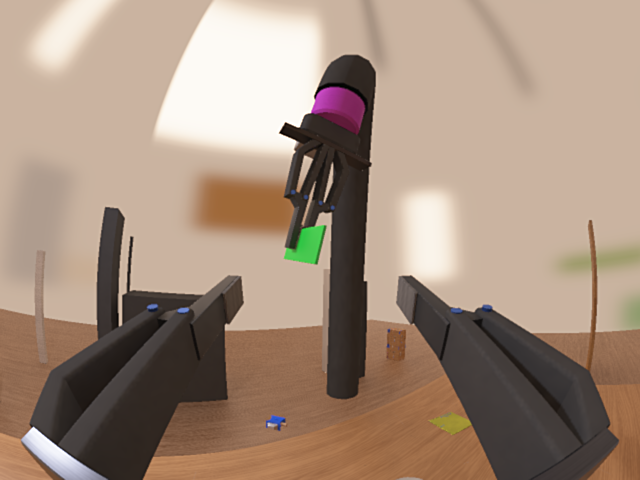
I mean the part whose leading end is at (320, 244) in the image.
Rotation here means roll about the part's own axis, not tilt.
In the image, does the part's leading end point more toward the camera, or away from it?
toward
